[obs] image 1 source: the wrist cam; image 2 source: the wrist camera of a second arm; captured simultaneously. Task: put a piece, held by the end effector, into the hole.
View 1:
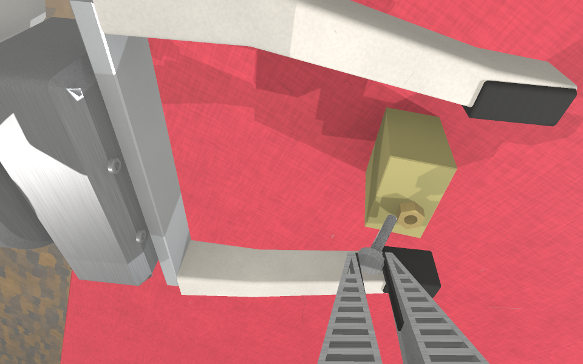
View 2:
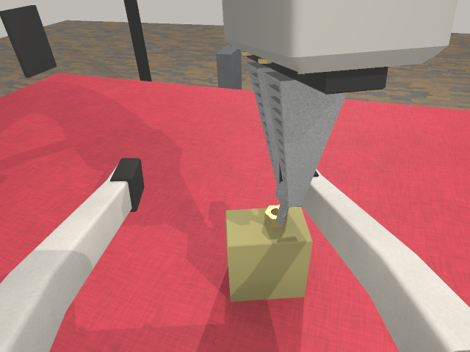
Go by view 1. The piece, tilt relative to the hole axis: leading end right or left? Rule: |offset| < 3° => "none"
right
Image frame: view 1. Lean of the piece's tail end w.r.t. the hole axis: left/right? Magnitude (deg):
left, 20°
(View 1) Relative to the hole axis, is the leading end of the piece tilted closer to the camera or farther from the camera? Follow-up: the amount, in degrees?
farther, 6°
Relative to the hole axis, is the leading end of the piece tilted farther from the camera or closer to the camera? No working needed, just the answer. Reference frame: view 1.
farther
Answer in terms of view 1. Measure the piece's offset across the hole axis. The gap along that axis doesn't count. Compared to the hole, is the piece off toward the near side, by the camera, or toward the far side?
Toward the near side, 3 mm.
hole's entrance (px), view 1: (410, 219)
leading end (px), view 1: (392, 218)
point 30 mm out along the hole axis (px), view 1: (417, 269)
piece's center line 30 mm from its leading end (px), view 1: (370, 260)
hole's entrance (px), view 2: (276, 211)
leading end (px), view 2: (280, 221)
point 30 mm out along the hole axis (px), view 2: (278, 168)
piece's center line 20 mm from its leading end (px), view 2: (285, 203)
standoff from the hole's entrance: 1 mm
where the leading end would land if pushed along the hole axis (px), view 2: (279, 222)
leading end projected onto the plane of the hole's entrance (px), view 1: (392, 217)
